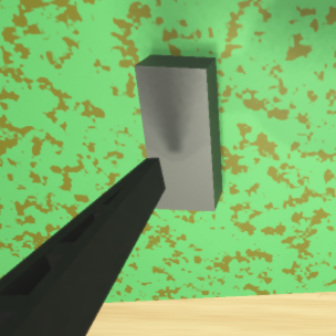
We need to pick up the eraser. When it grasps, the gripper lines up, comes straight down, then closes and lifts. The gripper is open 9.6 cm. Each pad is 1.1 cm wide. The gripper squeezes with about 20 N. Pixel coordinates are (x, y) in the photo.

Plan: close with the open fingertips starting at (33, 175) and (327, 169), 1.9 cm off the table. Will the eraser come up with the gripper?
No
